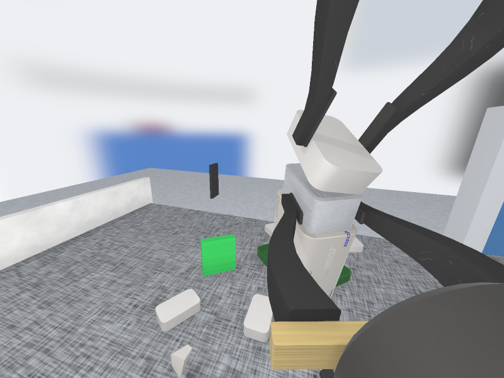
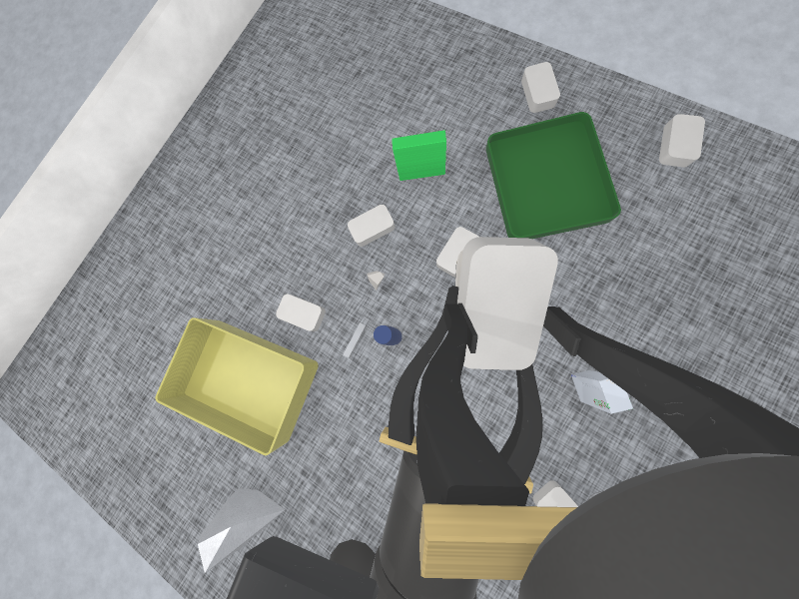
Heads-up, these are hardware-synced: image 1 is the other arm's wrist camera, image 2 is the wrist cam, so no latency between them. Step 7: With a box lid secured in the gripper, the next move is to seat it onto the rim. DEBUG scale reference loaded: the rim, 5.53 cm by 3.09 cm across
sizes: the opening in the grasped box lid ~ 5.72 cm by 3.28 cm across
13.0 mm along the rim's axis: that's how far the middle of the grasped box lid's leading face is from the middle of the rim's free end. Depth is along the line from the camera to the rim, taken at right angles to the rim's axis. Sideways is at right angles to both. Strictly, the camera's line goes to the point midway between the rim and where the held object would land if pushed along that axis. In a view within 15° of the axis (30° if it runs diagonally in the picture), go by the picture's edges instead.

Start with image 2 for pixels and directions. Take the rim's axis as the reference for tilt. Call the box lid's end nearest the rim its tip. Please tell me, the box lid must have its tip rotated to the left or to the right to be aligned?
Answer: To the right.
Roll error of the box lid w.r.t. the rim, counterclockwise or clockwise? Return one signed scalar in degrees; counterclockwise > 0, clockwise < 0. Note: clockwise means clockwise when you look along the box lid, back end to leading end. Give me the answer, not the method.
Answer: -0.7
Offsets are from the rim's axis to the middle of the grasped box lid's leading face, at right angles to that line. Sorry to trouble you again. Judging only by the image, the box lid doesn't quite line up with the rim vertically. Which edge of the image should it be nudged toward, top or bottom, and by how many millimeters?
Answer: Bottom, 3 mm
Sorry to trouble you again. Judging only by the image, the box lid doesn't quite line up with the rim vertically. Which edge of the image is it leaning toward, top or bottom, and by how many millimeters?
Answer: Top, 3 mm
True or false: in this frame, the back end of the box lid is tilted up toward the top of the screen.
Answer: False
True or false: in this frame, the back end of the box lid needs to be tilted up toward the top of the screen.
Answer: True
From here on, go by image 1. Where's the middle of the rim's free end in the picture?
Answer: (318, 178)
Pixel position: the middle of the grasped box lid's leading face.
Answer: (320, 159)
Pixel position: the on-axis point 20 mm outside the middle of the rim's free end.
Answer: (325, 150)
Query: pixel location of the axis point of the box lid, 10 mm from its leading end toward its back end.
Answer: (328, 146)
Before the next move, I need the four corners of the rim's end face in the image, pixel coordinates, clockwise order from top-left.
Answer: (284, 163), (319, 162), (366, 197), (317, 202)
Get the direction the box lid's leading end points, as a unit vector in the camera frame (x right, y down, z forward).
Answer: [-0.26, 0.67, 0.69]
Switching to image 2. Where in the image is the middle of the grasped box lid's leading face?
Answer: (494, 298)
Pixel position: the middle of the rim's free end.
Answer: (491, 301)
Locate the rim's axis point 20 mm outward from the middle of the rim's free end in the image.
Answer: (496, 304)
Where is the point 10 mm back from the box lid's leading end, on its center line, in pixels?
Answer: (500, 306)
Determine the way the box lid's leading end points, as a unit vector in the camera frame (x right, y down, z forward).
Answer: [0.01, -0.38, 0.92]
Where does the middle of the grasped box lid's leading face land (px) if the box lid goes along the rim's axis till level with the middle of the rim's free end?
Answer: (491, 296)
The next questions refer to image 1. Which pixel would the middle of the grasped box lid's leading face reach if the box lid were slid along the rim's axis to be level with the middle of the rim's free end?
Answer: (316, 176)
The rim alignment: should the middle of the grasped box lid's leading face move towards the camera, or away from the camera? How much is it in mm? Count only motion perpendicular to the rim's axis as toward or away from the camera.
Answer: 2 mm towards
